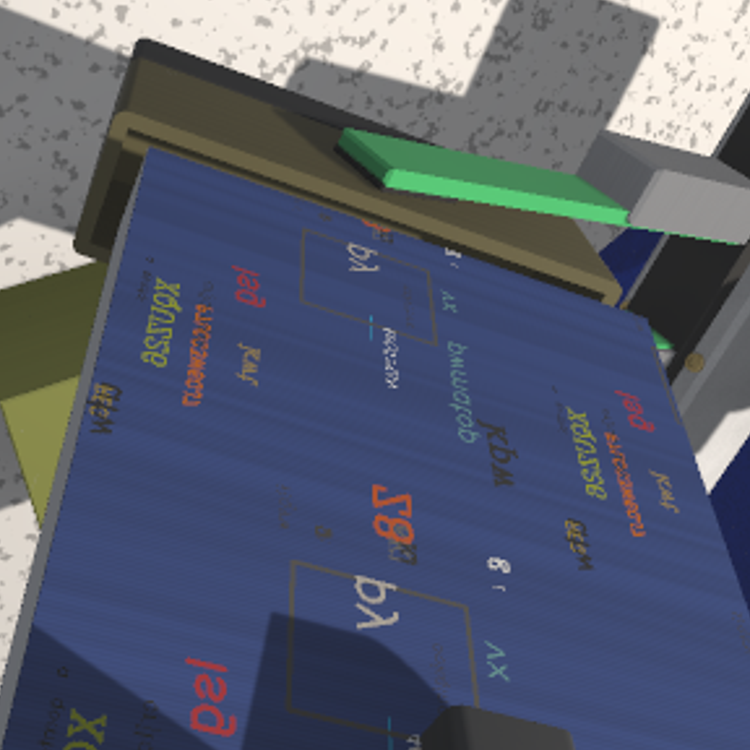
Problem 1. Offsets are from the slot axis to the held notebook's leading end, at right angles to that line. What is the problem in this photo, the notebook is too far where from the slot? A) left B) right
B

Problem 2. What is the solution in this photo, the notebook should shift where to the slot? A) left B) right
A

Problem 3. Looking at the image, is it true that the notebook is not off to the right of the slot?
No

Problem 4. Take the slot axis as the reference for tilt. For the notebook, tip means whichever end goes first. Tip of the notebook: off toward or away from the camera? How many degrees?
Toward, 10.0°

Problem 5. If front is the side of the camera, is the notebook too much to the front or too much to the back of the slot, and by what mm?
Too much to the front, 4 mm.

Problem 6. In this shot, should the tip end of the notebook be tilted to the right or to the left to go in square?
It should be tilted to the left.

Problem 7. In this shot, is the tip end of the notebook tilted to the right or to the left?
It's tilted to the right.
